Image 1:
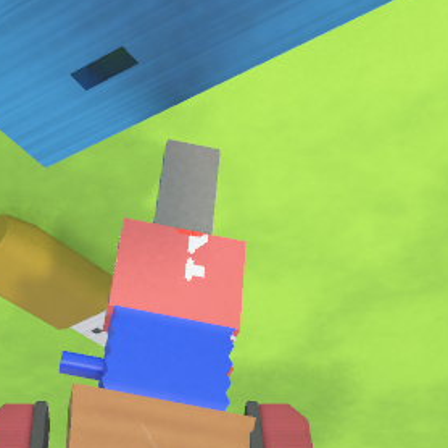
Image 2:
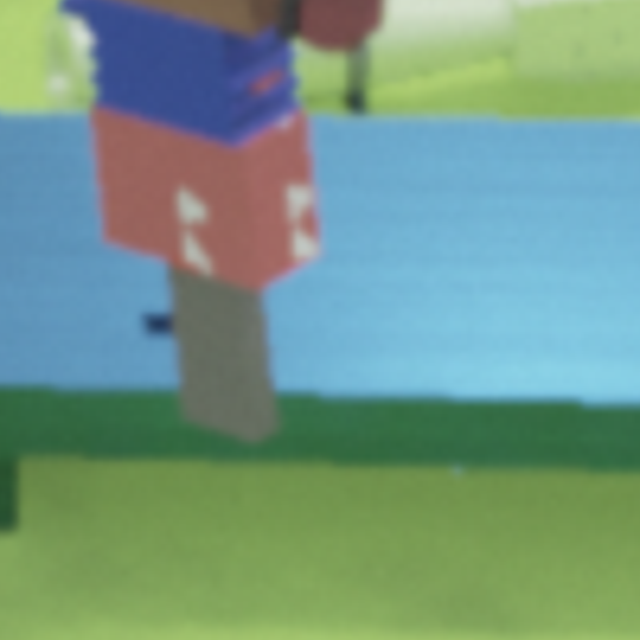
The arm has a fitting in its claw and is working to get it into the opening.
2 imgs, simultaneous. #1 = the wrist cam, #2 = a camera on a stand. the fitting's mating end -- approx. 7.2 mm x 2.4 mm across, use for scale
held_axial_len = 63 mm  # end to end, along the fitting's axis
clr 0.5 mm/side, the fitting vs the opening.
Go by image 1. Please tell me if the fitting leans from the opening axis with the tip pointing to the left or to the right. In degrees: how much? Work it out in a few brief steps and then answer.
Tip at (192, 149)
30 mm back along its center line: (165, 361)
If it were straight, that would be at (199, 354)
The difference has a component of 32.6 px to the left
At about 9.09 px/mm, that's 32.6 / 9.09 = 3.6 mm
Its back end leans asin(3.6 / 30) = 7° that way, so its tip points to the right
Answer: 7 degrees right
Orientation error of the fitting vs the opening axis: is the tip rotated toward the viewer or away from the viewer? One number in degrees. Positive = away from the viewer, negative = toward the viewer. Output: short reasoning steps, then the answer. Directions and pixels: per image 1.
Tip at (192, 149)
30 mm back along its center line: (165, 361)
If it were straight, that would be at (199, 354)
The difference has a component of 10.4 px away from the viewer
At about 4.5 px/mm, that's 10.4 / 4.5 = 2.3 mm
Its back end leans asin(2.3 / 30) = 4° that way, so its tip points toward the viewer
Answer: -4
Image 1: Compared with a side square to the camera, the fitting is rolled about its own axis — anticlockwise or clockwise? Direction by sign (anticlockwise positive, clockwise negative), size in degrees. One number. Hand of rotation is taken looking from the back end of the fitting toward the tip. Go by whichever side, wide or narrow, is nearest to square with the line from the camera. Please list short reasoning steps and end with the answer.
Across its tip, its midline runs from (165, 143) to (218, 154)
Square to the camera, that would run from (165, 145) to (218, 152)
So it's rolled about 6° clockwise
Answer: -6
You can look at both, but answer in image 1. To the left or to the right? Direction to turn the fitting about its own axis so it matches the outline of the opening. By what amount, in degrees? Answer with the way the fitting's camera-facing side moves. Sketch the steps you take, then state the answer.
Across its tip, its midline runs from (165, 143) to (218, 154)
Matched to the opening, that would run from (170, 156) to (215, 141)
So it's rolled about 44° to the right
Answer: 44 degrees left
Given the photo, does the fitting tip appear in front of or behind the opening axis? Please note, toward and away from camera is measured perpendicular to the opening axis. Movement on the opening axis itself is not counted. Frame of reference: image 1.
Behind
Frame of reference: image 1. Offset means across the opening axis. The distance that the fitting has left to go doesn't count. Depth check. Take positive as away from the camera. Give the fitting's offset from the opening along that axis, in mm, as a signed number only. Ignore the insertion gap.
+13.4
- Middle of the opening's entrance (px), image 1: (103, 68)
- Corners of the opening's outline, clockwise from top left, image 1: (69, 74), (122, 45), (138, 63), (86, 90)
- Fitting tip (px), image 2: (230, 425)
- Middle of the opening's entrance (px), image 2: (198, 325)
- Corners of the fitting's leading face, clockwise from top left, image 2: (182, 419), (204, 406), (279, 431), (257, 444)
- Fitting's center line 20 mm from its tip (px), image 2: (205, 183)
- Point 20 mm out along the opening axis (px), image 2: (212, 88)
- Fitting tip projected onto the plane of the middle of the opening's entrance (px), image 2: (229, 436)
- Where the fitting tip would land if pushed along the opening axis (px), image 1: (192, 143)
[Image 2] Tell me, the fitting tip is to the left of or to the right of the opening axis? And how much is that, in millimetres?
2.8 mm right
